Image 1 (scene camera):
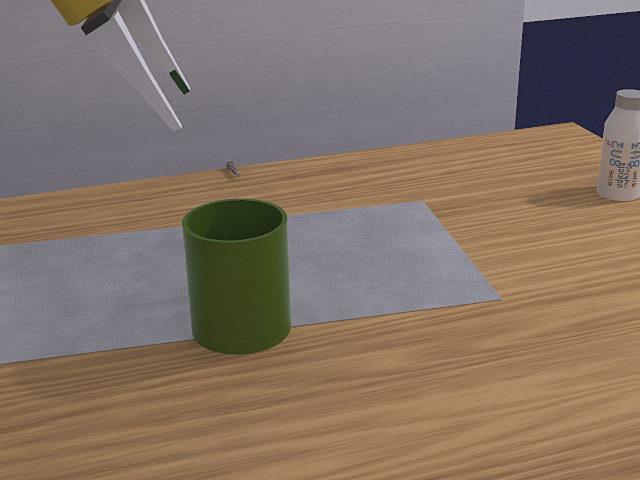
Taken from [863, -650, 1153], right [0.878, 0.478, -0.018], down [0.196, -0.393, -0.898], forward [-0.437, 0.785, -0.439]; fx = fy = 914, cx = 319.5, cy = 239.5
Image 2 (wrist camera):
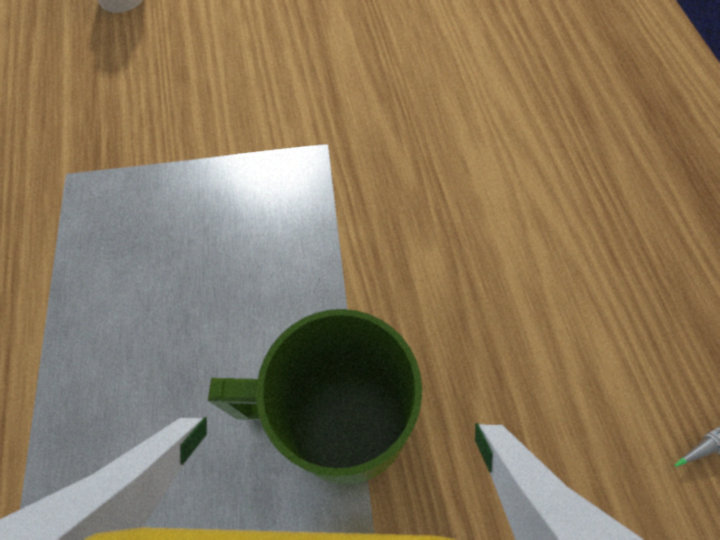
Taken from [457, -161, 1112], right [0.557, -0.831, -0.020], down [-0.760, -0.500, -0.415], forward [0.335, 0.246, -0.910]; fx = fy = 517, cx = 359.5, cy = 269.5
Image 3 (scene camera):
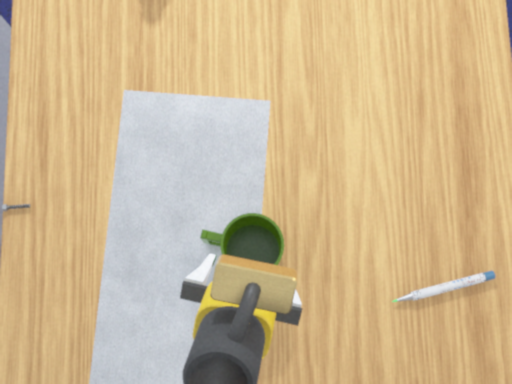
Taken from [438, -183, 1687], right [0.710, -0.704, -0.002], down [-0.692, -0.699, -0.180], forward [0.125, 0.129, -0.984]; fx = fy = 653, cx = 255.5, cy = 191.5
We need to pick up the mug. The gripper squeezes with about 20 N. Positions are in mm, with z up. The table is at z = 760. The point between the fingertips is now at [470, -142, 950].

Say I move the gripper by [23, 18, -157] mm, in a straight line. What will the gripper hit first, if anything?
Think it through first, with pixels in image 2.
Path of the gripper's tip: [340, 428] to [352, 414]
Height above the table: 190 mm to 33 mm
After 93 mm, a finger hits the mug at [263, 421].
Answer: The mug
